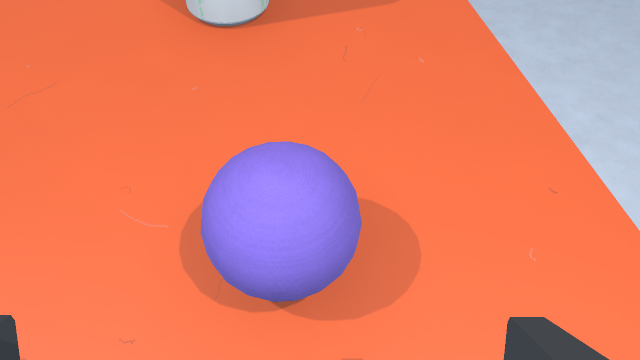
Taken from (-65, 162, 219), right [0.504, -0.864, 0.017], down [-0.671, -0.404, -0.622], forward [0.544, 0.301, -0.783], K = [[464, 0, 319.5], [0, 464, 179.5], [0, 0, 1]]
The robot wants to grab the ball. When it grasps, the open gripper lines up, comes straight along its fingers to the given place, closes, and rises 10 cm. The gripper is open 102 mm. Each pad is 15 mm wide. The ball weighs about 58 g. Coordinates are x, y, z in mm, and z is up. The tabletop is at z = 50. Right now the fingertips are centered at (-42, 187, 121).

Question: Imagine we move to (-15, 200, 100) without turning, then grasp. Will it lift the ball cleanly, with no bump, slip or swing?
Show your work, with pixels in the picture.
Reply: Open fingertips: (105, 267) and (464, 269)
Their height above the table: 50 mm
Way in: clear.
Between the pads: nothing. They close 9 mm short of it.
Answer: No.
